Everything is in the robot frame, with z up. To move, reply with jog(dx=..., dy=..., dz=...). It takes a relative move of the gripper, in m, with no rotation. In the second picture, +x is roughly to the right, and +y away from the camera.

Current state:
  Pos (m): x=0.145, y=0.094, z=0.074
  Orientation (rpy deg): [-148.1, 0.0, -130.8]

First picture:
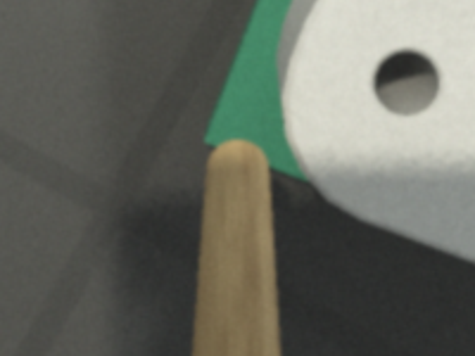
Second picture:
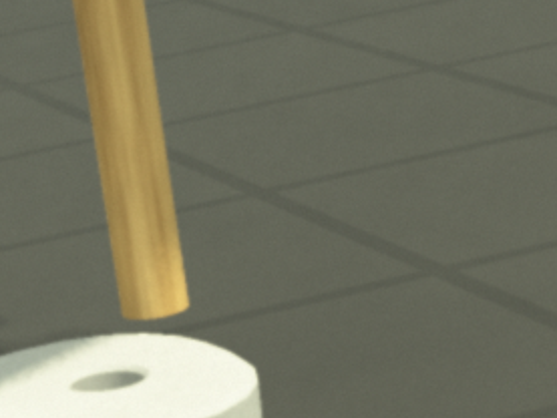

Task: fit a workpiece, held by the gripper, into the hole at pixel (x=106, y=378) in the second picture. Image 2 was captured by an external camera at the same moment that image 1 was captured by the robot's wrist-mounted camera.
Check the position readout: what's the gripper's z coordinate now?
0.074
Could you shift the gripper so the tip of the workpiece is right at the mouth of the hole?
jog(dx=-0.004, dy=-0.017, dz=0.000)
